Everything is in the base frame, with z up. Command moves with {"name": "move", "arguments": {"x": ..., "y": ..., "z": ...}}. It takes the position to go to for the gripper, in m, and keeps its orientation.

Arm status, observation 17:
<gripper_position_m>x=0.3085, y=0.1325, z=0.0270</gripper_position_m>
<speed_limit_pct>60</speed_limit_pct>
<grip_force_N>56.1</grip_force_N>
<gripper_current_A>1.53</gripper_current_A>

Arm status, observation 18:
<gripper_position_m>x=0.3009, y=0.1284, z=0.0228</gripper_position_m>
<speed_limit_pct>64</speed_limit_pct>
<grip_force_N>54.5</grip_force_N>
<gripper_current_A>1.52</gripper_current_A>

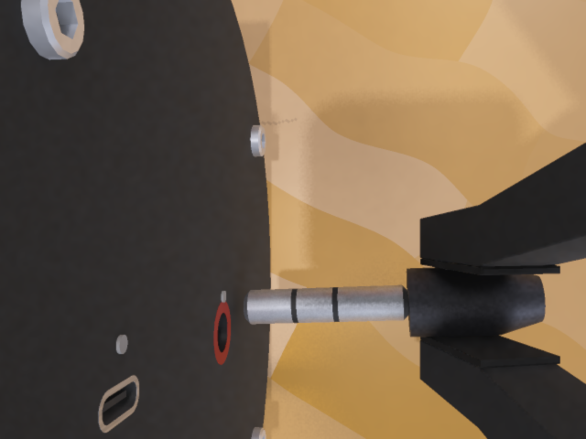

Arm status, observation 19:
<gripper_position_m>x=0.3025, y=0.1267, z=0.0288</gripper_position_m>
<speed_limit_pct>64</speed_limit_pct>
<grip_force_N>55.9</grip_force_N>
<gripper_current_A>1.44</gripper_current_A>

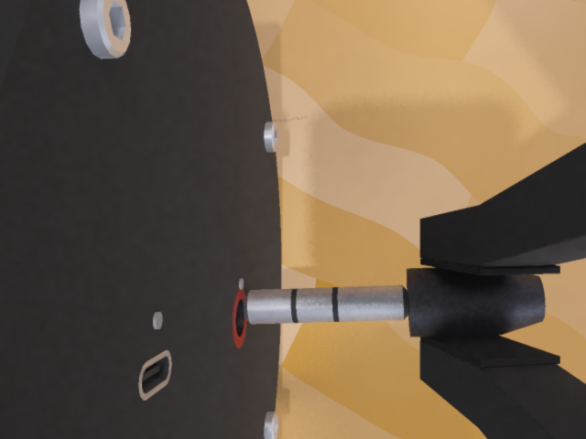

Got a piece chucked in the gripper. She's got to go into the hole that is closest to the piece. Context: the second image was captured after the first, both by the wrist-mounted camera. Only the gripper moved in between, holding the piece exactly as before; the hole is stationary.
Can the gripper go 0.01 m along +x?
{"name": "move", "arguments": {"x": 0.3125, "y": 0.1267, "z": 0.0288}}
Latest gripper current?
1.44 A
